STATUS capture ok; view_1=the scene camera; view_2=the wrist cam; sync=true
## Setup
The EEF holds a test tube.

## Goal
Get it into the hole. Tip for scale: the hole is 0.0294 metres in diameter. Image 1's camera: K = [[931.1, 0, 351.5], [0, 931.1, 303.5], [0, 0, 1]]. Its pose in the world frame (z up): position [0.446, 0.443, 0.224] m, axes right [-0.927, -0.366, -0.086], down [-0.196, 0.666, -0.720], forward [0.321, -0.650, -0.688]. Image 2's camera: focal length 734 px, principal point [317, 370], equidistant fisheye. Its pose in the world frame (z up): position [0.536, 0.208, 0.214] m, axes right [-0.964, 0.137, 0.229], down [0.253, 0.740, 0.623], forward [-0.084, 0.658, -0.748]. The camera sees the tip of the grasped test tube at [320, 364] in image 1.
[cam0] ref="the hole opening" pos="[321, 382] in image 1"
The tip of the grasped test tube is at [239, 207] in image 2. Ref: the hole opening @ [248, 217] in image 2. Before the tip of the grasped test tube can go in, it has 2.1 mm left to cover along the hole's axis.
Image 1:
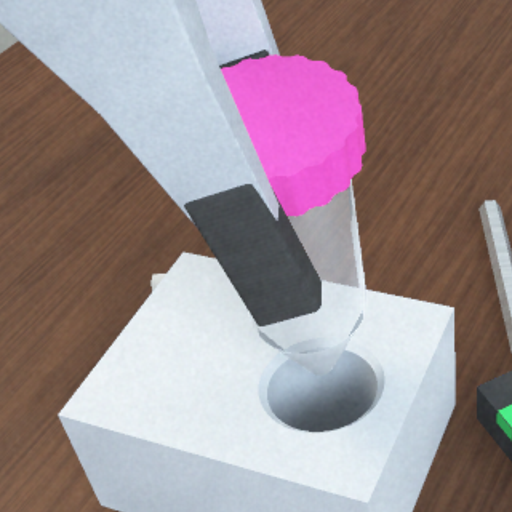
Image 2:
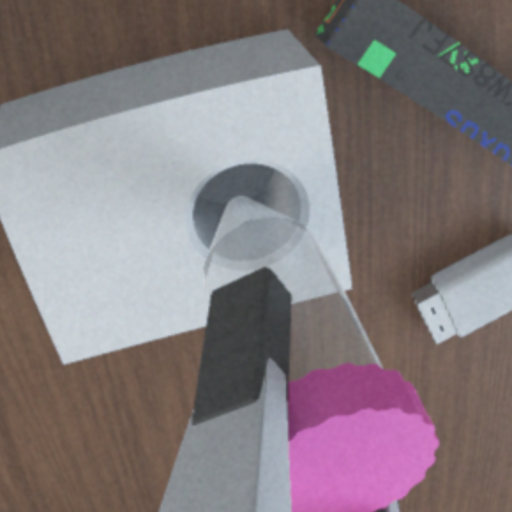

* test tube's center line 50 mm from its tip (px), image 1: [293, 238]
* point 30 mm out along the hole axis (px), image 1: [307, 300]
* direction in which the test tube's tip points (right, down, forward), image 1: [0.09, 0.61, 0.79]
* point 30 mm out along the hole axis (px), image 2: [268, 275]
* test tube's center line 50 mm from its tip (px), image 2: [291, 338]
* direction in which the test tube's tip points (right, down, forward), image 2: [-0.29, -0.71, 0.64]
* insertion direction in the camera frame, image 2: [-0.23, -0.62, 0.75]
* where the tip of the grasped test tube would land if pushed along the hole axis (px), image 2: [238, 204]
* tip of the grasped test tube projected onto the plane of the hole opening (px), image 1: [321, 369]
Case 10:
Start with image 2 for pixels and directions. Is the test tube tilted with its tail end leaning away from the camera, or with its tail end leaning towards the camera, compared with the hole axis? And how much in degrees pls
away, 8°
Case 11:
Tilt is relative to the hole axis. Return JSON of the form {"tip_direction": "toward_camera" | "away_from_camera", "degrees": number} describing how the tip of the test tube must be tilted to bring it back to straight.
{"tip_direction": "away_from_camera", "degrees": 8}
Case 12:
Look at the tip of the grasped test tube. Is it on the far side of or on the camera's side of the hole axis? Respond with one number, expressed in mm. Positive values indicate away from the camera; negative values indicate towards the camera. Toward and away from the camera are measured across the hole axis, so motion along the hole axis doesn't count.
-5
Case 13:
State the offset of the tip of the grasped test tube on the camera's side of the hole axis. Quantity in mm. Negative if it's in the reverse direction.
+5
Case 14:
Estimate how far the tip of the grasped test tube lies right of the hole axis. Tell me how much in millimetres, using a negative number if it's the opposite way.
-1
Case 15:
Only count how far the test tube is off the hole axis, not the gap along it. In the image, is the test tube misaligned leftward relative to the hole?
Yes
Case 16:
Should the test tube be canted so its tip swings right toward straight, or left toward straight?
Right
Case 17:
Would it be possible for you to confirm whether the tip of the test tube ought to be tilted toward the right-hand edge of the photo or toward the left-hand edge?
It ought to be tilted toward the right-hand edge.
